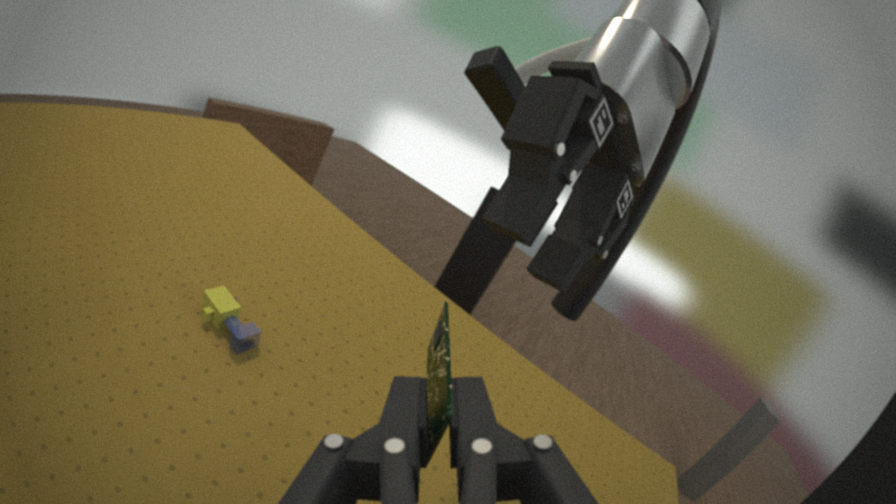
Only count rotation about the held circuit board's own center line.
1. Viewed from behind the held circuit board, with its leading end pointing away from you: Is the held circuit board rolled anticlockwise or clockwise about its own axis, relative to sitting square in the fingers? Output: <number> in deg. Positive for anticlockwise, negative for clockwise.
-17

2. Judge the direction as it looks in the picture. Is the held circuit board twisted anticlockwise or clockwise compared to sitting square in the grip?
clockwise
